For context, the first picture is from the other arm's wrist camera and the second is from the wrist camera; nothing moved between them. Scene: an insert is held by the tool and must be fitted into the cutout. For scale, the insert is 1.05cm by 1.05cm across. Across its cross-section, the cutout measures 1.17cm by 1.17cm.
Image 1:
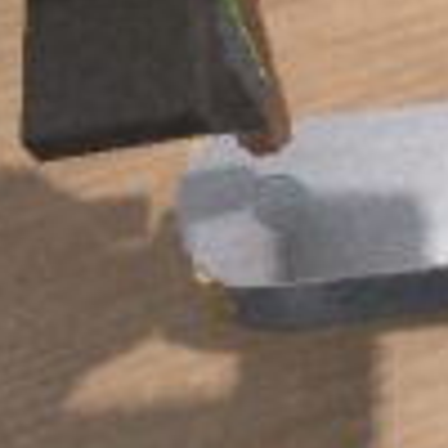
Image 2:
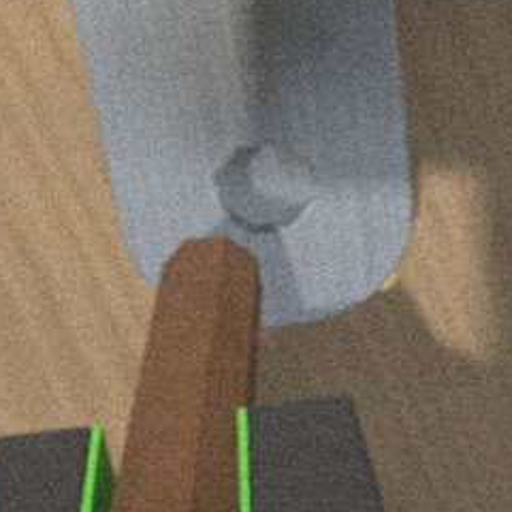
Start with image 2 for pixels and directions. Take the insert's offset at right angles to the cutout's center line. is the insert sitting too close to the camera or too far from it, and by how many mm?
too far from the camera, 1.3 mm

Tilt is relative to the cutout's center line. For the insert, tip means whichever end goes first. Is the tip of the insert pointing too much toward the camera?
Yes

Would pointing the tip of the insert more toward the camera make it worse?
Yes

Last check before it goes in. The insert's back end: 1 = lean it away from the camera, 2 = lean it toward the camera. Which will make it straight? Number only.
2

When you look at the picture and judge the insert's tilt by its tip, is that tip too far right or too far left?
The tip is too far right.

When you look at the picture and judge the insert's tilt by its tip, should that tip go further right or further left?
The tip should go further left.

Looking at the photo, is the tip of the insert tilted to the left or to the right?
To the right.

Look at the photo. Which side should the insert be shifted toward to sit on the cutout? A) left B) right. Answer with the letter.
B

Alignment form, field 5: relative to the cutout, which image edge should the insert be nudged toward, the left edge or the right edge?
Right edge

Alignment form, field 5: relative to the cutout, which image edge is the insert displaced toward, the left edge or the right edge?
Left edge
